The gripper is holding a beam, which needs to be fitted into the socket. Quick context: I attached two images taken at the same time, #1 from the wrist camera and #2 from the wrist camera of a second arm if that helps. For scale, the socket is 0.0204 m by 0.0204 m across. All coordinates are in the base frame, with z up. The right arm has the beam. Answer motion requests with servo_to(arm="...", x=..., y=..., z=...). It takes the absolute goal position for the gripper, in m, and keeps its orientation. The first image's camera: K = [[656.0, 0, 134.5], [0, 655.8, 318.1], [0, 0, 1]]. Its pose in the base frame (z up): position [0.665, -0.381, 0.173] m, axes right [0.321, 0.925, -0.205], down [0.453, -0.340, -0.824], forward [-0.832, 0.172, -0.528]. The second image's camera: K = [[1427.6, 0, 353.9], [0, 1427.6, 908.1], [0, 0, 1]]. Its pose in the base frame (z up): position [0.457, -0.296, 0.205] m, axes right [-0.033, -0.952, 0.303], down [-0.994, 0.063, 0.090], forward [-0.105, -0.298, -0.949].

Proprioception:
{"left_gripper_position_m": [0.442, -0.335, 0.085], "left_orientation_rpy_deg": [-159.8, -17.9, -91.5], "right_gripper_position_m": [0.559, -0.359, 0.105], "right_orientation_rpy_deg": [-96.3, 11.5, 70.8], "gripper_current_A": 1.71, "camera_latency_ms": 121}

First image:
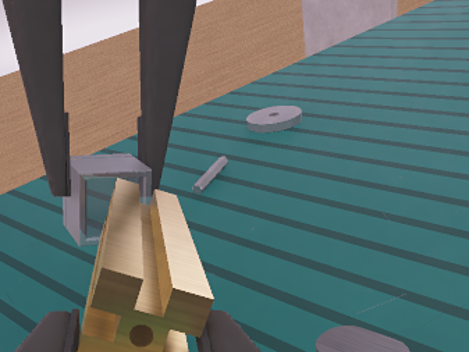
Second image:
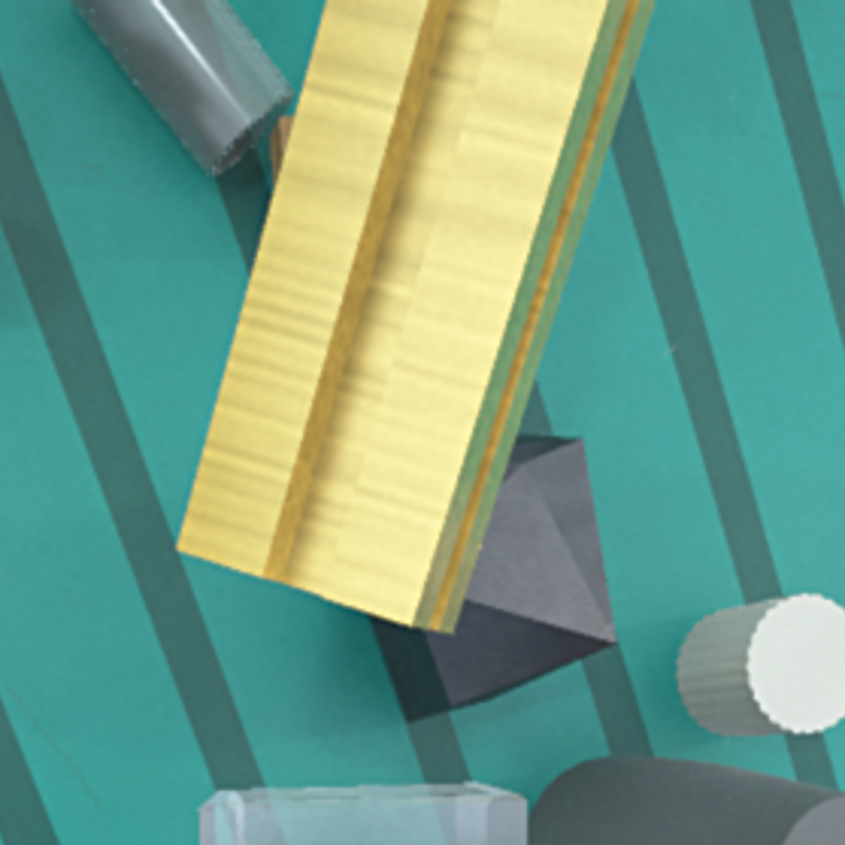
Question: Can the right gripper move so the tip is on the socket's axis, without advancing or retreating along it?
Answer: servo_to(arm="right", x=0.559, y=-0.362, z=0.103)
